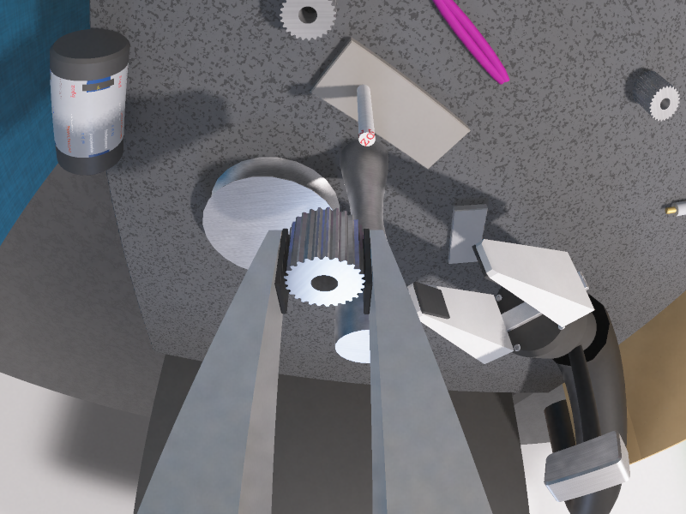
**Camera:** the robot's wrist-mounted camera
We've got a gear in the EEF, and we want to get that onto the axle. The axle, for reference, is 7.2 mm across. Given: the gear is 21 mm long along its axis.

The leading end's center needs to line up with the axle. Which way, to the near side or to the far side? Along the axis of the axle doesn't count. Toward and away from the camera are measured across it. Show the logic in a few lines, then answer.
Leading end at [326, 234], axle at [367, 139]
Gap along the axis ≈ 52.0 mm
Pushed straight on, it lands at [331, 150]
Its miss has a component of 11.4 px to the far side
Scale that way ≈ 1.88 px/mm
Offset = 11.4 / 1.88 = 6.1 mm
Final answer: Near side
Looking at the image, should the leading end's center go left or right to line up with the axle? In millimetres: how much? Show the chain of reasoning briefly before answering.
Leading end at [326, 234], axle at [367, 139]
Gap along the axis ≈ 52.0 mm
Pushed straight on, it lands at [331, 150]
Its miss has a component of 35.6 px left
Scale that way ≈ 2.27 px/mm
Offset = 35.6 / 2.27 = 15.7 mm
Final answer: Right, 15.7 mm
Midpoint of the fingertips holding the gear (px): [326, 244]
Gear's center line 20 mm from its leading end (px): [324, 280]
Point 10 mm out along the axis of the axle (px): [367, 152]
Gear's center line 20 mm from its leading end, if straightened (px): [324, 280]
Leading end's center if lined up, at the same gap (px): [372, 221]
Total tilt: 1 degree
